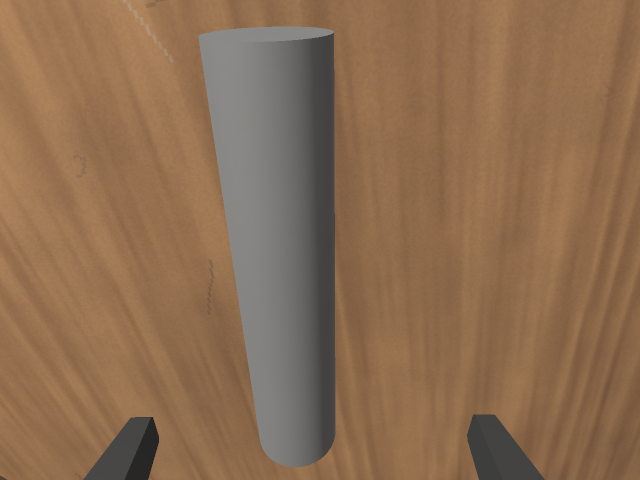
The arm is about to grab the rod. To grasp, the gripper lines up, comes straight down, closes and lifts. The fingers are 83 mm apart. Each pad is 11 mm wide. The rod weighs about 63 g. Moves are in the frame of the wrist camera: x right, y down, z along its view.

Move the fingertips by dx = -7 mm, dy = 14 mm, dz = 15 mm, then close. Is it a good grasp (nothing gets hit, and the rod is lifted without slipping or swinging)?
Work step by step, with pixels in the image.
Open fingertips: (152, 451) and (429, 449)
Their height above the table: 30 mm
Way in: clear.
Between the pads: nothing. They close 4 mm short of it.
Answer: No
